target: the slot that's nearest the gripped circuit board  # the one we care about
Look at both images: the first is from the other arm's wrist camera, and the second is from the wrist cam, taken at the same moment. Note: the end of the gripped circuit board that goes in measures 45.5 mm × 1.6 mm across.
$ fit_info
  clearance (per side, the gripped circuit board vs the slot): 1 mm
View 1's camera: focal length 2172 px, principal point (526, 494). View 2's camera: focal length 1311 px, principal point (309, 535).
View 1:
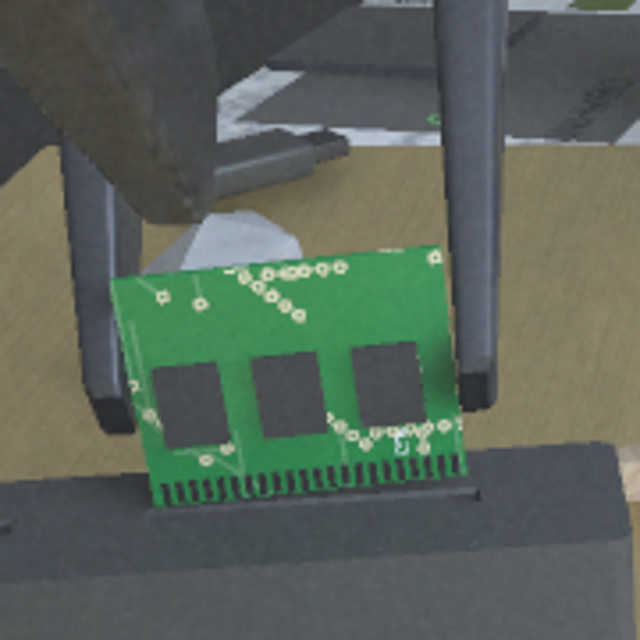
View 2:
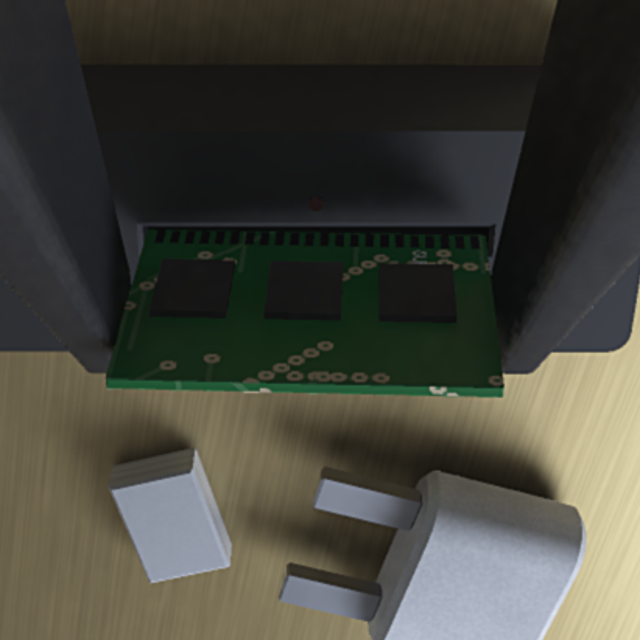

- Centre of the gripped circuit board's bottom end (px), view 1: (311, 489)
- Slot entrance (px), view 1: (312, 505)
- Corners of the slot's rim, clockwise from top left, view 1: (150, 511), (475, 488), (476, 499), (148, 522)
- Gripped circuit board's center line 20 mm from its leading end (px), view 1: (292, 368)
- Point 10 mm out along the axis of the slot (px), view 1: (306, 443)
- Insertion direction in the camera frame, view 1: [0.05, 0.89, 0.45]
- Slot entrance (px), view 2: (316, 240)
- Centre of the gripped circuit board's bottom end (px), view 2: (315, 237)
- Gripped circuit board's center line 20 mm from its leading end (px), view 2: (309, 314)
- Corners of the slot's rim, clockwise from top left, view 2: (141, 227), (490, 228), (488, 252), (143, 252)
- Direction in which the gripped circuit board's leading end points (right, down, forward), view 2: [0.04, -0.65, 0.76]
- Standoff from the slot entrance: 2.0 mm
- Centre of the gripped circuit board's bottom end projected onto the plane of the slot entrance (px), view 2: (315, 231)
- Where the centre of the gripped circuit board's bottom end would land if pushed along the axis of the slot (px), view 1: (313, 501)
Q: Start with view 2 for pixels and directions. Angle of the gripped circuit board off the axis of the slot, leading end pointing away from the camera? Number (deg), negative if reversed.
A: -4
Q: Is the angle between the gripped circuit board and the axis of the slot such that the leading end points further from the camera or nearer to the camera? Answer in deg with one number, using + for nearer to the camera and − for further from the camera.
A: 4
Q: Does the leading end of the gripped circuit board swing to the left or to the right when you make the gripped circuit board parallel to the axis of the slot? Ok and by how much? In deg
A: 2° left
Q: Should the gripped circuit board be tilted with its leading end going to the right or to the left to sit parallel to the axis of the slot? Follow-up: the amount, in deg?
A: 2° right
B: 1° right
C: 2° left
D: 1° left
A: C
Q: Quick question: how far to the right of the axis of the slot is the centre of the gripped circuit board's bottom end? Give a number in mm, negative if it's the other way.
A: 0.0
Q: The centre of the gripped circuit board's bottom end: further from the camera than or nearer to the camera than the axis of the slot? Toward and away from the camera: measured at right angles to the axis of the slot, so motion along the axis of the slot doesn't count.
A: Nearer
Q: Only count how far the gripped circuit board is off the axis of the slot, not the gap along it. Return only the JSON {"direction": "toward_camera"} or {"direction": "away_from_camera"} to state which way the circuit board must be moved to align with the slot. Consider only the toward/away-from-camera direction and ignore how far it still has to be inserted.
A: {"direction": "away_from_camera"}
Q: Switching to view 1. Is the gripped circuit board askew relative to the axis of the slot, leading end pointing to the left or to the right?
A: Right
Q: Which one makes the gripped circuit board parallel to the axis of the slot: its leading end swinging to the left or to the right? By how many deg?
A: 3° left
